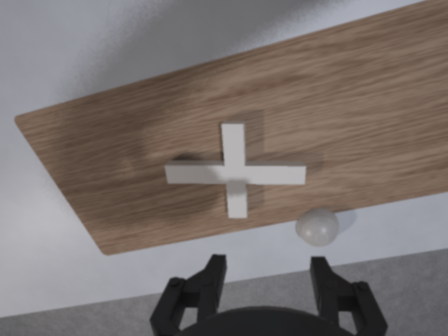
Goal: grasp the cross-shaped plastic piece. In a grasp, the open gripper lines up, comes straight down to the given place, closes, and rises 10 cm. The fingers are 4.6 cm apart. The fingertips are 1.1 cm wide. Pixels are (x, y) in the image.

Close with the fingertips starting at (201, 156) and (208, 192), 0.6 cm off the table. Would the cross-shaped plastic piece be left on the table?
No.
